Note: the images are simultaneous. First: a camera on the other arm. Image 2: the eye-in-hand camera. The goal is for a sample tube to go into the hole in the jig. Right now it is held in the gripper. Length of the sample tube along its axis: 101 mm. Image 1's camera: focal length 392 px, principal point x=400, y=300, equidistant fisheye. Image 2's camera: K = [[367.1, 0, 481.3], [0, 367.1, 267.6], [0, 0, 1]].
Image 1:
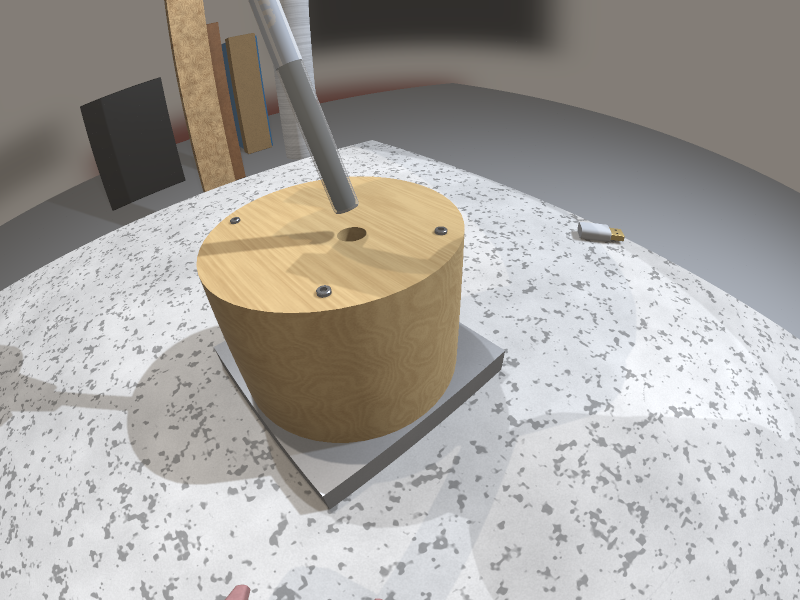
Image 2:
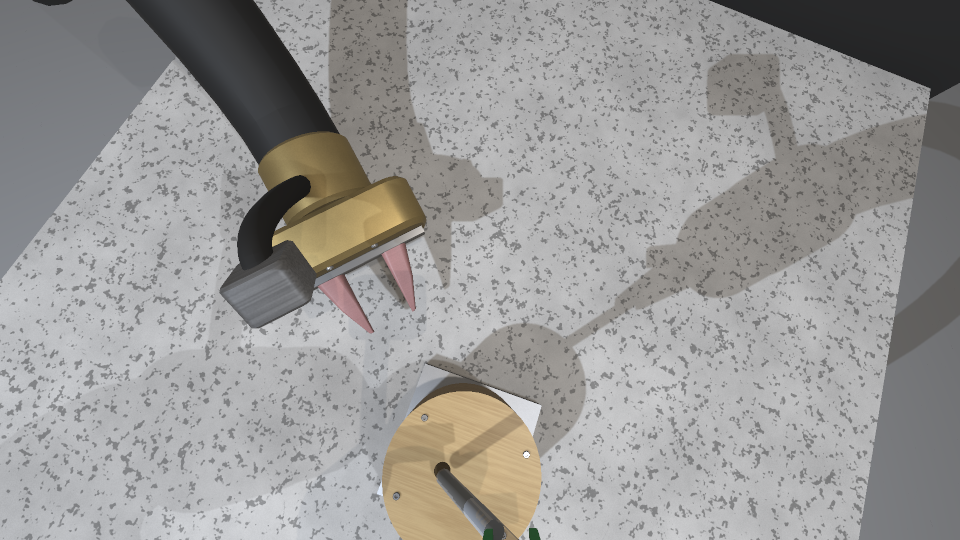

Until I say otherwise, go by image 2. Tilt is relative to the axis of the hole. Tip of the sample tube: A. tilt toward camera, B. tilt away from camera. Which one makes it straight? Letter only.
A

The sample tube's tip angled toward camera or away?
away

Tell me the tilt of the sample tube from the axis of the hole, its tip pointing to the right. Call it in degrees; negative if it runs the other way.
-18

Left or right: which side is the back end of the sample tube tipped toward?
Right
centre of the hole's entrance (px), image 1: x=351, y=234
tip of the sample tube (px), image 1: x=347, y=208
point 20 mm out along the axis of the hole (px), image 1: x=344, y=178
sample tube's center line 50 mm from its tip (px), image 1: x=289, y=65
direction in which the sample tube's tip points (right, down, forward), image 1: [0.32, 0.82, 0.48]
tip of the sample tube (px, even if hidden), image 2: x=443, y=476
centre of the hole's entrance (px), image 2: x=442, y=470
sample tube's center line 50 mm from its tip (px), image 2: x=472, y=508
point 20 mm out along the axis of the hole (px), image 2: x=440, y=482
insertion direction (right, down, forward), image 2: [-0.06, 0.22, 0.97]
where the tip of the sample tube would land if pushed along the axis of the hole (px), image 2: x=443, y=471
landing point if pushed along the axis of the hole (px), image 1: x=350, y=233
